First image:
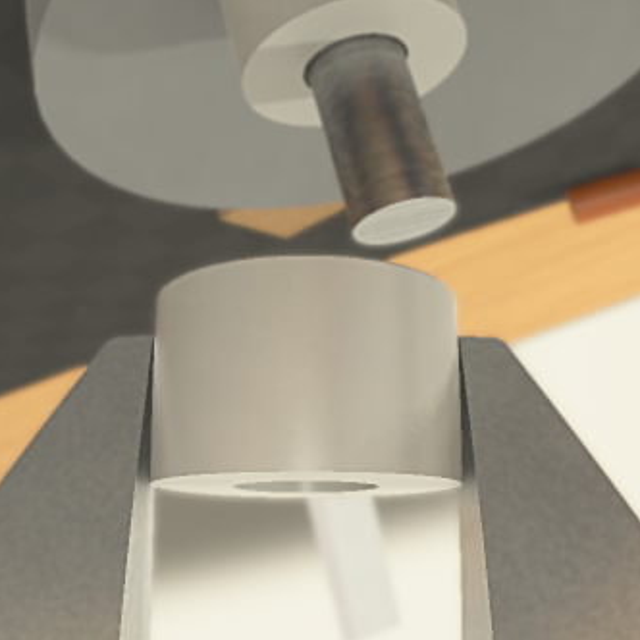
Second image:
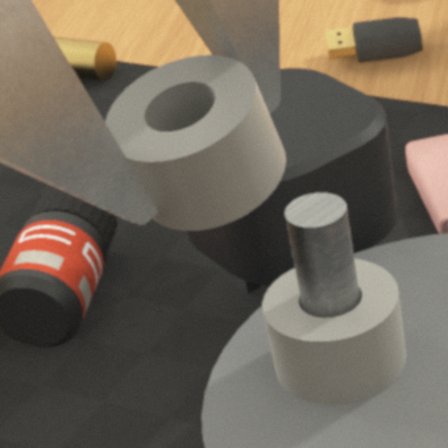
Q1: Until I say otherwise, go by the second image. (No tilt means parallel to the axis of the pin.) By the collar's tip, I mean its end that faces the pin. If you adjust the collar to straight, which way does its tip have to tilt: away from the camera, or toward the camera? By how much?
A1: Toward the camera, 8.6 degrees
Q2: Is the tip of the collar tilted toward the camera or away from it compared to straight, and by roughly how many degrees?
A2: Away from the camera, 8.6°
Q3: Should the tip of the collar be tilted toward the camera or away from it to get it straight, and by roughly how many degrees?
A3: Toward the camera, 8.6°
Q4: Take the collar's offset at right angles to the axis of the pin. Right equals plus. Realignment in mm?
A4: 16 mm
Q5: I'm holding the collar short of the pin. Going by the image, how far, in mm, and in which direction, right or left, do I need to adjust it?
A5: 16 mm, right
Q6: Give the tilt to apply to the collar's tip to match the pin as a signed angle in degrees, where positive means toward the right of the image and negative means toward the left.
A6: -10.3°
